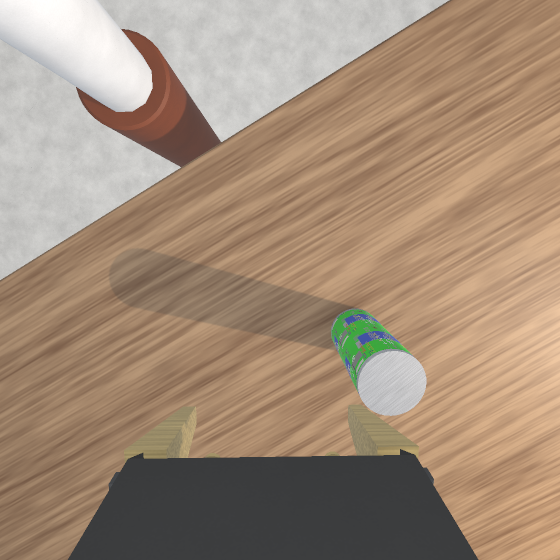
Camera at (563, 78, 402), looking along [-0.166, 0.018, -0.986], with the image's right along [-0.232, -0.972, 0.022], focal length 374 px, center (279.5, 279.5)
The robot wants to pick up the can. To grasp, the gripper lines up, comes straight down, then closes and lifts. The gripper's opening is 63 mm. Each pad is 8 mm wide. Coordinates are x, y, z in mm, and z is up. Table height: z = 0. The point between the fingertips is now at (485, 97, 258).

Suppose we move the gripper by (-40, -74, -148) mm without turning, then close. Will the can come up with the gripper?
No

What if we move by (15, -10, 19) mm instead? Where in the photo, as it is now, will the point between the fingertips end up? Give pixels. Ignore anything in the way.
(289, 397)

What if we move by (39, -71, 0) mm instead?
(425, 284)

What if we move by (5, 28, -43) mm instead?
(218, 375)

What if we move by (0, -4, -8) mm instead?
(281, 402)
